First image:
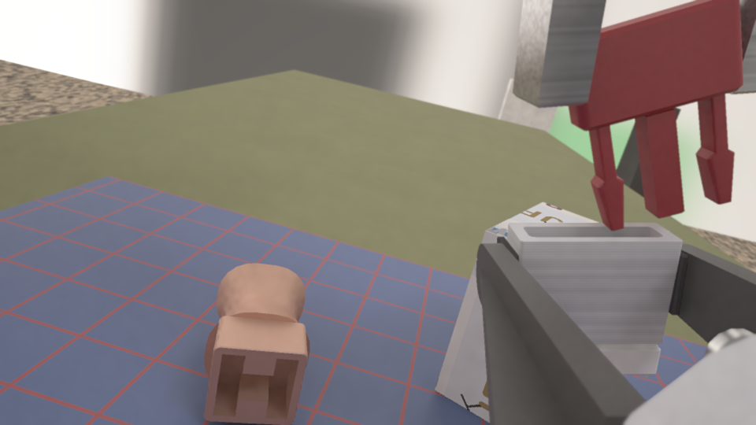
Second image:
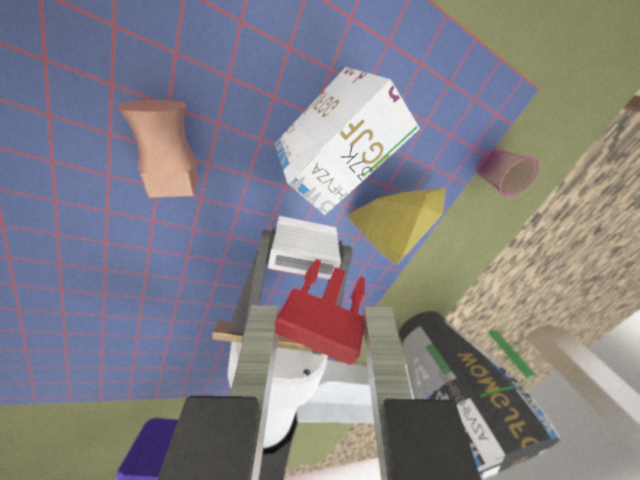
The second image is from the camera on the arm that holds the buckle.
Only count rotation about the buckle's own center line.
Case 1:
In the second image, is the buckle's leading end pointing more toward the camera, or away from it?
away
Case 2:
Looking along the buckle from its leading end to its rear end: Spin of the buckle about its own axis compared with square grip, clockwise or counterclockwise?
counterclockwise
